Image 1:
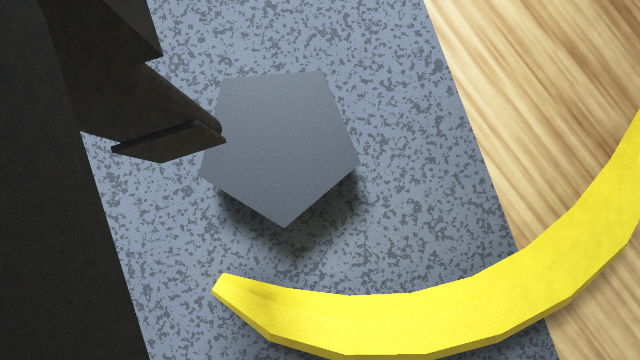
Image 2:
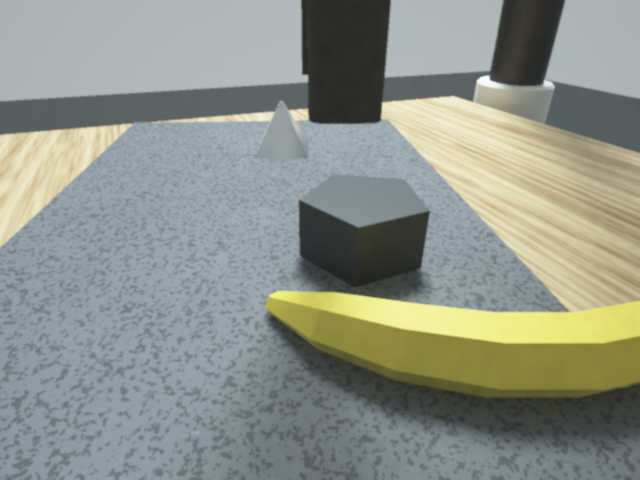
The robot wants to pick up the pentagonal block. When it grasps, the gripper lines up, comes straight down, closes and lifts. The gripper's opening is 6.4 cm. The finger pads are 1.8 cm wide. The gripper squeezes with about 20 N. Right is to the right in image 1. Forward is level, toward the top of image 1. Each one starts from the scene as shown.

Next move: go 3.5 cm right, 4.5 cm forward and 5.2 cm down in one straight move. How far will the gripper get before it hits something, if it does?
All the way

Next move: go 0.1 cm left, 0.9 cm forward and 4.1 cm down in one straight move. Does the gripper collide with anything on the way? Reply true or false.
false

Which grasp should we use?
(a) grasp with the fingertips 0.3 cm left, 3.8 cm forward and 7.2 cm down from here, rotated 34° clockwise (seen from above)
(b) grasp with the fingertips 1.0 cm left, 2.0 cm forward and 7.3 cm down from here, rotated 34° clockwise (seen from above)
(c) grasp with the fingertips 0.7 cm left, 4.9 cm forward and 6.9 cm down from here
(a)

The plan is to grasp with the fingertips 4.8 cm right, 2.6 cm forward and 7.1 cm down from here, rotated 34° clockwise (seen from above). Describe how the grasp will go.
The fingers miss it, and close on air.

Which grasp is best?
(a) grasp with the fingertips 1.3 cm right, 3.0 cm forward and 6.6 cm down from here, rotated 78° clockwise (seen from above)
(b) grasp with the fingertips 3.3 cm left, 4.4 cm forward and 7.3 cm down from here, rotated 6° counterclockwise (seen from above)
(a)

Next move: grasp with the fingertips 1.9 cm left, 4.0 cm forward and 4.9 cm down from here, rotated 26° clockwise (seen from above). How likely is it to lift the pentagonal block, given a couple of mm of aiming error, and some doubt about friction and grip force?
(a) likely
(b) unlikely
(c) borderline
b

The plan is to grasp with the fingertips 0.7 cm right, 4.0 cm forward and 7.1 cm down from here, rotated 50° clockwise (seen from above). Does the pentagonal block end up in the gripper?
Yes.

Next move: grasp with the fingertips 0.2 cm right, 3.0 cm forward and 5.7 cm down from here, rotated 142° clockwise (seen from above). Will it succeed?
Yes

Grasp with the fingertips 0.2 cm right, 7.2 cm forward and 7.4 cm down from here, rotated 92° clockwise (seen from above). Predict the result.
A finger catches its edge, and pushes it aside.

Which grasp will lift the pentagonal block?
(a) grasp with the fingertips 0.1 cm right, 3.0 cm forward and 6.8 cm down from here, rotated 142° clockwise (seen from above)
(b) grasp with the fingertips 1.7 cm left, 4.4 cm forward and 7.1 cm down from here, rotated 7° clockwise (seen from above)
(a)

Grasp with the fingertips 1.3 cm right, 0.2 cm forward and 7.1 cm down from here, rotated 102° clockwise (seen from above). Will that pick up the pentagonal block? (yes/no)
no
